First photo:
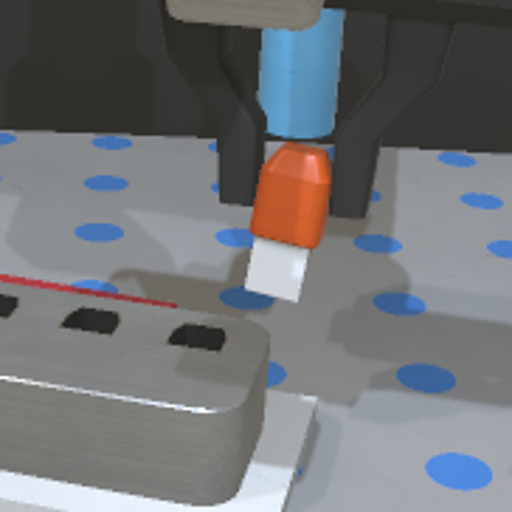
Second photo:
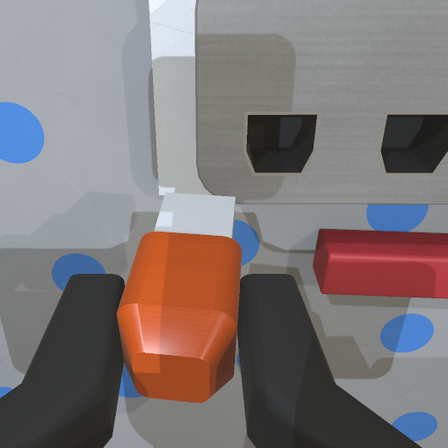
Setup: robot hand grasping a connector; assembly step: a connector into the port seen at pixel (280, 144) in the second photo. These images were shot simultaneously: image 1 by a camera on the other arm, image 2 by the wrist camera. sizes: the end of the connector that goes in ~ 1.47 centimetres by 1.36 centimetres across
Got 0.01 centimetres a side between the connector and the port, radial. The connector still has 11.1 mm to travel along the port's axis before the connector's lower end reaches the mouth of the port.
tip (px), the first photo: x=275, y=289
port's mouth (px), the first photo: x=198, y=336
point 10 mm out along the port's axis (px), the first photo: x=200, y=303
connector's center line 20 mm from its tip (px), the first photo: x=289, y=219
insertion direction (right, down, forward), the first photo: [-0.06, 0.91, 0.42]
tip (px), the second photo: x=200, y=219
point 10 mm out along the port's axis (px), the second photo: x=286, y=162
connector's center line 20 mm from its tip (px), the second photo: x=188, y=286
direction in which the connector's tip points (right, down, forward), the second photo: [0.12, -0.61, 0.79]
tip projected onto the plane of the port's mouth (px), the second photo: x=201, y=195
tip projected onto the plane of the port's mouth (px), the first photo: x=271, y=326

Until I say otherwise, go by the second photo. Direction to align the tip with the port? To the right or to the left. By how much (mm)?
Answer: 19.4 mm right

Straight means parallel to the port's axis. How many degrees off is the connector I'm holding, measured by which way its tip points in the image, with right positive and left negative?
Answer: 7°

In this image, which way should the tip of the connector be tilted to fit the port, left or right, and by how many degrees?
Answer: Left, 7 degrees

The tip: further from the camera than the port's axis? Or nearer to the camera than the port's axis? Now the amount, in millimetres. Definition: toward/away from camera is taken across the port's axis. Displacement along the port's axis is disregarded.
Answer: 10.0 mm further

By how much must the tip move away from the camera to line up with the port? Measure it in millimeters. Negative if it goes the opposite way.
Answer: -10.0

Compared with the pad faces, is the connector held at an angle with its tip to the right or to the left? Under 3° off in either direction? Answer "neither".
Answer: right

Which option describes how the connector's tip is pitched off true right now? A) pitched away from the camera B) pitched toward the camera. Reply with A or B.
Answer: B

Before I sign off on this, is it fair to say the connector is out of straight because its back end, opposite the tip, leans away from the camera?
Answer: Yes

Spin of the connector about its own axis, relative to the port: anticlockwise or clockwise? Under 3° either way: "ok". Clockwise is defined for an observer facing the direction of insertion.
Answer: ok
